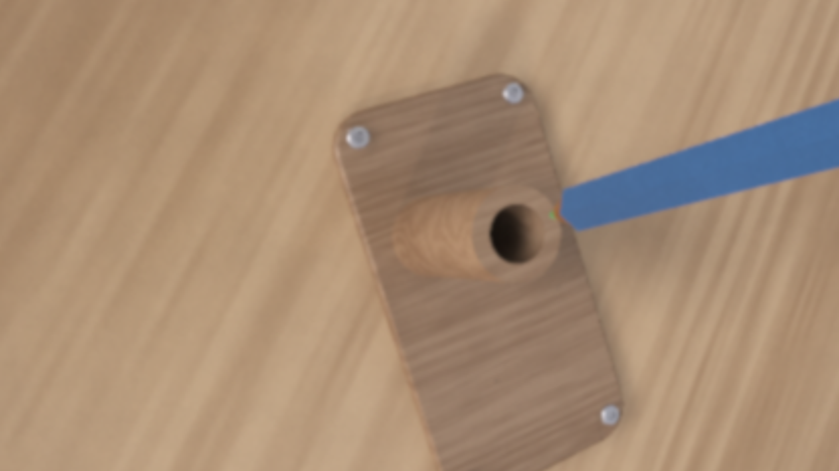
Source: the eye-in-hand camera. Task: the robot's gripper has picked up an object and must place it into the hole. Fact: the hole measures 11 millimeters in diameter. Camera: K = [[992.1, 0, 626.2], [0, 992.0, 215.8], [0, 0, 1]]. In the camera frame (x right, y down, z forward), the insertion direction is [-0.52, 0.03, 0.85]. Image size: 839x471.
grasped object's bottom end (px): x=552, y=214
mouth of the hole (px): x=517, y=233
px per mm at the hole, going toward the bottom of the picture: 5.5
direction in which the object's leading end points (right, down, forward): [-0.52, 0.13, 0.85]
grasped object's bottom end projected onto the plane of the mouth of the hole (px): x=515, y=217
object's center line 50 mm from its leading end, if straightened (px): x=733, y=204
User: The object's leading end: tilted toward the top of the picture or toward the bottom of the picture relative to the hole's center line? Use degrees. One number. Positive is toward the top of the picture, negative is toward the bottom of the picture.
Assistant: -6
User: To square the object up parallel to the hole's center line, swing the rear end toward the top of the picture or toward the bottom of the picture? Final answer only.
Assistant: down
